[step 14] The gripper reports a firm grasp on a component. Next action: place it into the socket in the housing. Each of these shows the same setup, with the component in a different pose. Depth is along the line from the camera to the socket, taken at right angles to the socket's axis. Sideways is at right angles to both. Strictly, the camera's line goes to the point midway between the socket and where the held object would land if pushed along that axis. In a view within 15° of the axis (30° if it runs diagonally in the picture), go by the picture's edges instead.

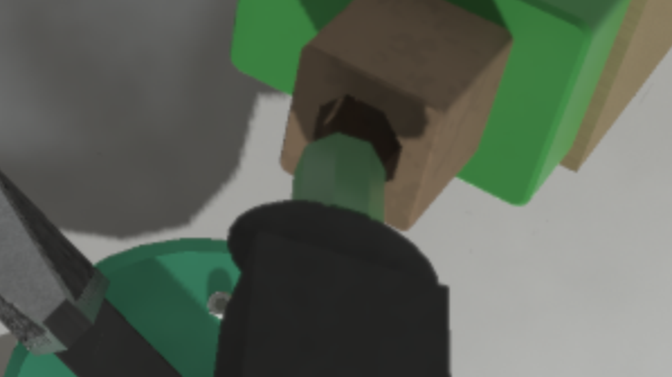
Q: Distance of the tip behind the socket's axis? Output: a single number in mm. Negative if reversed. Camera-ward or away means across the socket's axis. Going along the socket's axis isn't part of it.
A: +2.3
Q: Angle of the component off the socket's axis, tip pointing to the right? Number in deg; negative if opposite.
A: -24
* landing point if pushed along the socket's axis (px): (350, 156)
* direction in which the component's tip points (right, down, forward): [0.08, -0.77, 0.64]

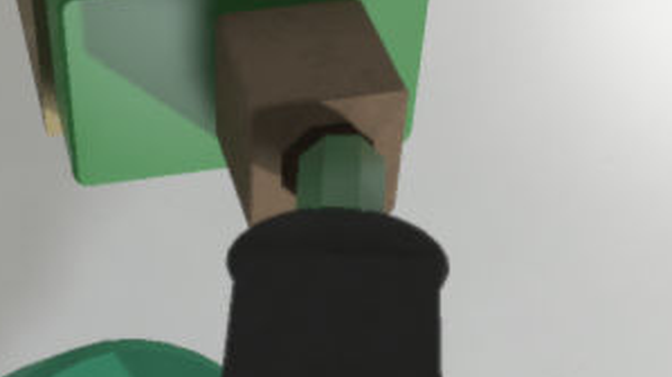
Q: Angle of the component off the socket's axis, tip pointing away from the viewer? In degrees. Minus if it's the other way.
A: +7
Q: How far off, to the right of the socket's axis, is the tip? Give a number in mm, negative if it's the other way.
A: +1.5
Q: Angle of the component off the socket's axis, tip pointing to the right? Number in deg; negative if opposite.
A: +16
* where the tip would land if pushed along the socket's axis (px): (338, 161)
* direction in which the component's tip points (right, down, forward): [0.08, -0.77, 0.64]

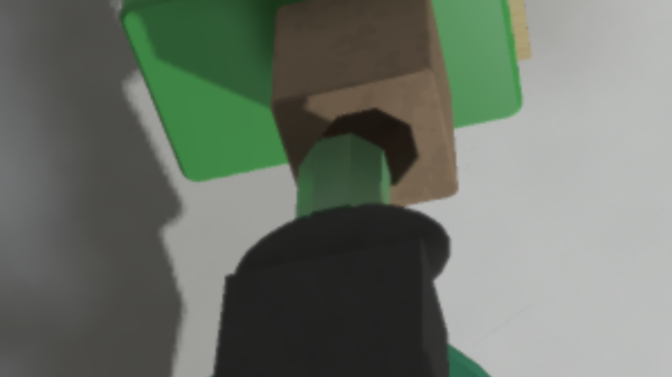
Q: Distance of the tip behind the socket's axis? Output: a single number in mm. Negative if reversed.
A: +2.5
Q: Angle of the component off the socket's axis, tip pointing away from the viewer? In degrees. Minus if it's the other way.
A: +1
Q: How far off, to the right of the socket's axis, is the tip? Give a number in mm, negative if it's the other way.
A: -2.8
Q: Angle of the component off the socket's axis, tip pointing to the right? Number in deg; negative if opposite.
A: +2
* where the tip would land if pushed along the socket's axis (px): (344, 167)
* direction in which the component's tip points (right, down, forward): [0.08, -0.77, 0.64]

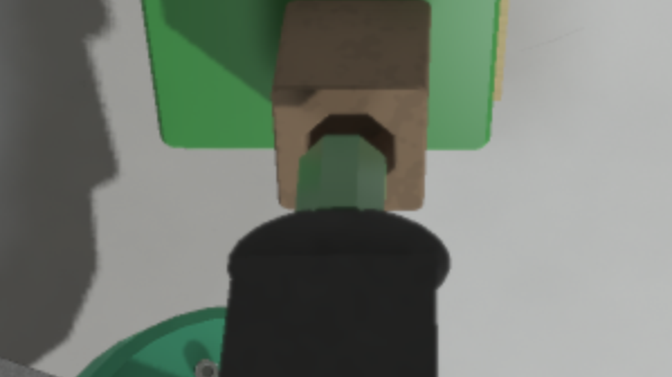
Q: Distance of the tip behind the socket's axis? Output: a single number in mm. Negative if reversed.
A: -4.5
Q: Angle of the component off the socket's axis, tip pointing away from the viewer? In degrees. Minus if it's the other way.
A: 0
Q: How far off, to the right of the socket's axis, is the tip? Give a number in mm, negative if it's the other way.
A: -0.7
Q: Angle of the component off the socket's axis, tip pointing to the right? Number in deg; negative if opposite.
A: -2
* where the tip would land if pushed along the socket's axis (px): (347, 124)
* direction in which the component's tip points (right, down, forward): [0.08, -0.77, 0.64]

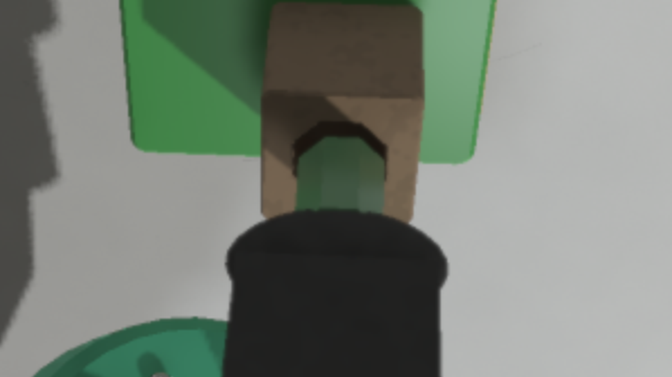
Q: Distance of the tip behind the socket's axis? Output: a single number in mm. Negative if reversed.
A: +0.1
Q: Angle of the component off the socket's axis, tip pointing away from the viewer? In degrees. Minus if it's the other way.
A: 0
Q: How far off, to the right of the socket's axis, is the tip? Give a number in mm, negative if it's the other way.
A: +0.3
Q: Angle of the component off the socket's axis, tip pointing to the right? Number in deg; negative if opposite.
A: 0
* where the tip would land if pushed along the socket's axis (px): (341, 163)
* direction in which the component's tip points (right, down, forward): [0.08, -0.76, 0.64]

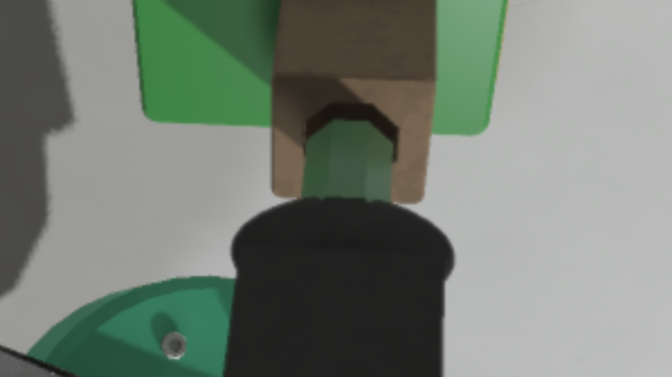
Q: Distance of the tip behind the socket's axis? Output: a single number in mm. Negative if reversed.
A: -0.4
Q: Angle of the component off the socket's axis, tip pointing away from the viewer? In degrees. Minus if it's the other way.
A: 0
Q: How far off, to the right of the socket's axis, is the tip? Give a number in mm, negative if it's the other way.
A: 0.0
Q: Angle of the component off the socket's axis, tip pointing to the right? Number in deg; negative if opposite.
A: 0
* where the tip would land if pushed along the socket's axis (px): (350, 139)
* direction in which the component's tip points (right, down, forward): [0.09, -0.80, 0.59]

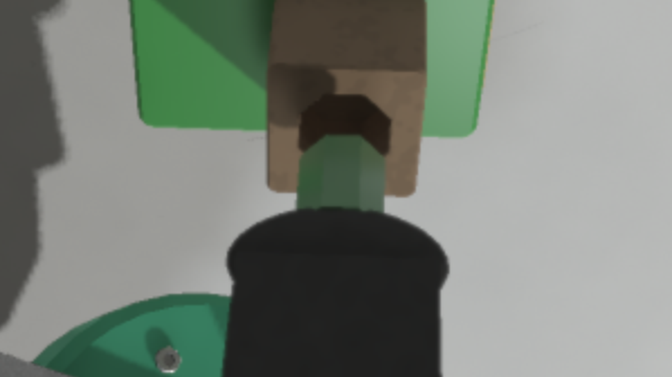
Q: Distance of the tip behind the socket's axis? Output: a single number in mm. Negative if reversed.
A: 0.0
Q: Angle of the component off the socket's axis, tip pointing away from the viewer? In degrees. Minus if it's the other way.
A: 0
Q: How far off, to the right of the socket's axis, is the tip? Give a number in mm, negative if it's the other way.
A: 0.0
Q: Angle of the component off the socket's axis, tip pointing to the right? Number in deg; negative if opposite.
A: 0
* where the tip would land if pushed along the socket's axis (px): (343, 134)
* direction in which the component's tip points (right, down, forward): [0.08, -0.77, 0.64]

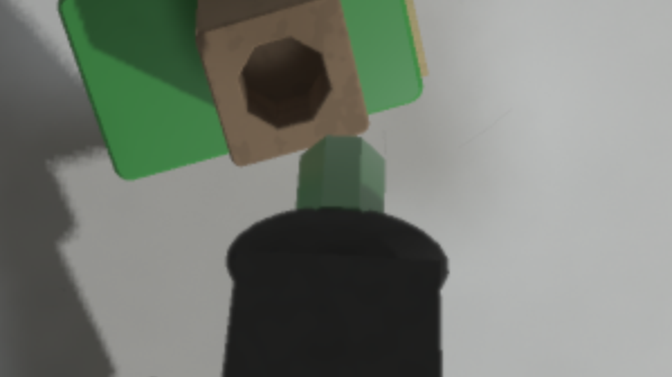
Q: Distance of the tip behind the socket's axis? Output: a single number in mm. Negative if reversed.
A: +5.2
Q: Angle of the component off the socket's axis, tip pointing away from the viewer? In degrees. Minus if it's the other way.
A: -15
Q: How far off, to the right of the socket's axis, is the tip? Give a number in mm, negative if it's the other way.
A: +6.0
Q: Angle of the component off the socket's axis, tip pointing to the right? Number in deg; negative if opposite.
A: +8
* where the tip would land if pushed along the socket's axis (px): (331, 112)
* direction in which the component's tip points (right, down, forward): [0.08, -0.77, 0.64]
